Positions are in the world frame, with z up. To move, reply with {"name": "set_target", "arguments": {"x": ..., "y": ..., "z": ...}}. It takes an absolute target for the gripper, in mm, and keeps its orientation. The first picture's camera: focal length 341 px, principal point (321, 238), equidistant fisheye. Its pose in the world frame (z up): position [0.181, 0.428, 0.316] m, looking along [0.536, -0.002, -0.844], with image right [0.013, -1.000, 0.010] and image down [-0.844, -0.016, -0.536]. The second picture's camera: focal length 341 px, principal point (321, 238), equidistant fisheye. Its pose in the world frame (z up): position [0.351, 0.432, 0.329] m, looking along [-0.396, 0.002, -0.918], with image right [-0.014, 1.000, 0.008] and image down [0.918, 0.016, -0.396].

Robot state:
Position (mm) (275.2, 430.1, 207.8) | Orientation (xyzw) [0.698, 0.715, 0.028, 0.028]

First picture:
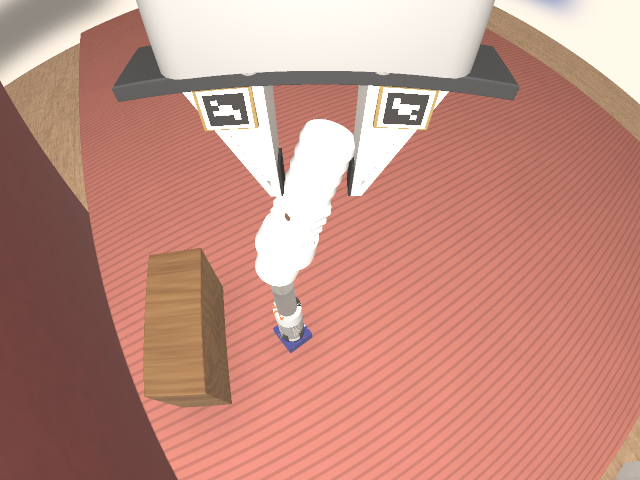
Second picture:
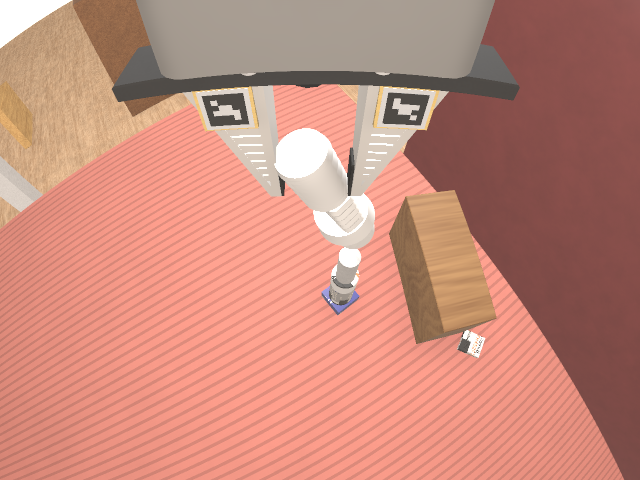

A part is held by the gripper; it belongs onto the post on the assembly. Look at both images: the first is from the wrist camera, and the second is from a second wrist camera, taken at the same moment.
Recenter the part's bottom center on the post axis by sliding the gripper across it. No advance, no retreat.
{"name": "set_target", "arguments": {"x": 280.1, "y": 430.4, "z": 207.8}}
